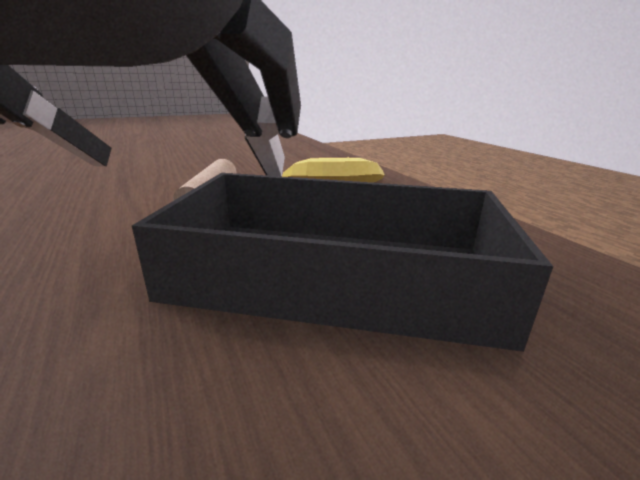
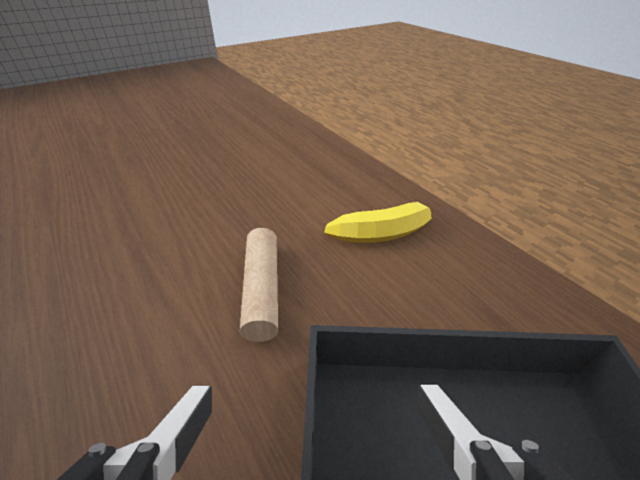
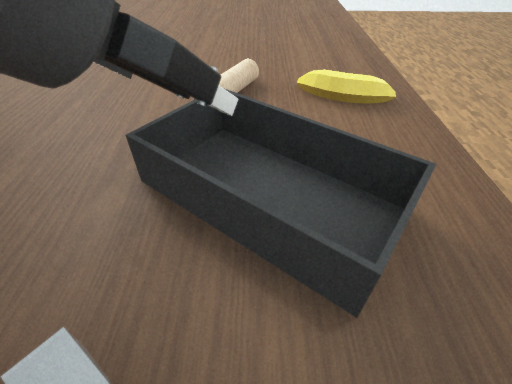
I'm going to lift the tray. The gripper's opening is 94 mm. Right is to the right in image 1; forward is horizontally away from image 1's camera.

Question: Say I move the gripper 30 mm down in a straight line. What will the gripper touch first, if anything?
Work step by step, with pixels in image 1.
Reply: Path of the gripper's tip: (186, 161) to (193, 211)
Height above the table: 64 mm to 34 mm
Nothing is in the way.
Answer: Nothing
